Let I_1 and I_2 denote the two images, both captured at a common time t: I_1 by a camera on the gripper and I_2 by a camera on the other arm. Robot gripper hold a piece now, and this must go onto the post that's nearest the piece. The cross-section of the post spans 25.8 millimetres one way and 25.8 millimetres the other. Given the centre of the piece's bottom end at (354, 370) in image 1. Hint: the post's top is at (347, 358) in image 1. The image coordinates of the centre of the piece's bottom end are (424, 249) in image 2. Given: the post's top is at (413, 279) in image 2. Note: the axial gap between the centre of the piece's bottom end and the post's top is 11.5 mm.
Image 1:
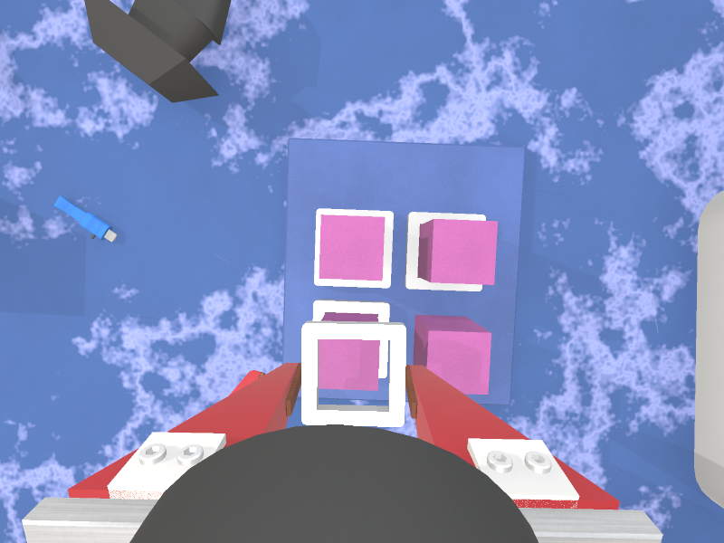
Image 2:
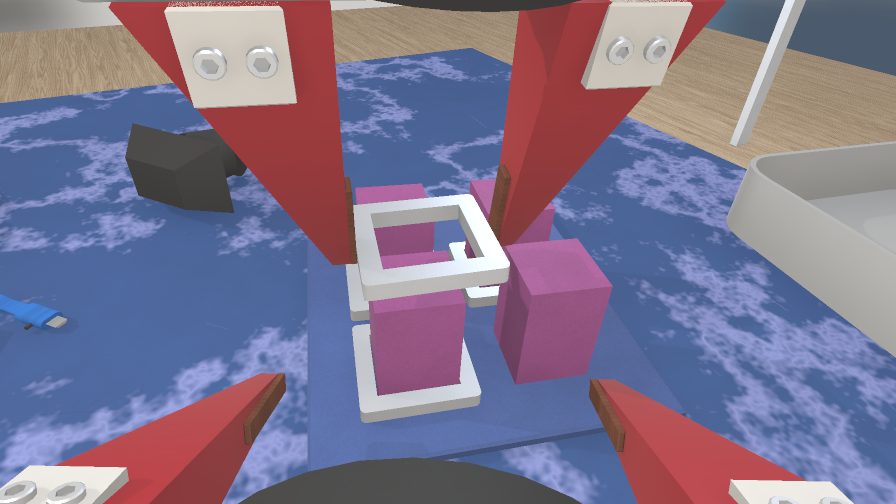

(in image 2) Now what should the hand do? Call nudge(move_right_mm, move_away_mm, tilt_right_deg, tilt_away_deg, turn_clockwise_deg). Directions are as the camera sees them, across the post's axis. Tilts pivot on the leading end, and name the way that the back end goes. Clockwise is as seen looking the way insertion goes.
nudge(-3.0, 0.7, 1, 1, 1)
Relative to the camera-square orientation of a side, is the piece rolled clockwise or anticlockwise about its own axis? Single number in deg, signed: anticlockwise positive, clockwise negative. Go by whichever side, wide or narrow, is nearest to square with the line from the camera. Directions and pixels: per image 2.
12
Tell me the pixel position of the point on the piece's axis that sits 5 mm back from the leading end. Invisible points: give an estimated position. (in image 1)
(353, 375)
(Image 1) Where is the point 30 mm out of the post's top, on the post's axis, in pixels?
(344, 384)
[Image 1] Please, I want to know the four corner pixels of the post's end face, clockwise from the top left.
(317, 326), (380, 328), (378, 390), (315, 388)
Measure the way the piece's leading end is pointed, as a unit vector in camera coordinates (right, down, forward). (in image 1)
[0.02, -0.06, 1.00]
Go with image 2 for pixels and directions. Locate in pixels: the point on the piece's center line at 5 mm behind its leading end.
(424, 234)
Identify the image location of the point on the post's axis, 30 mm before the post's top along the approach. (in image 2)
(414, 190)
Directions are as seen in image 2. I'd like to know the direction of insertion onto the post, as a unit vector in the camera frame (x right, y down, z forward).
[-0.05, 0.81, 0.58]
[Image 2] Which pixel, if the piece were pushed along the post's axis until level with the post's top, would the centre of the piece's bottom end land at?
(423, 280)
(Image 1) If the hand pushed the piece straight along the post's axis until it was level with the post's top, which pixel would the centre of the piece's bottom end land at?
(354, 362)
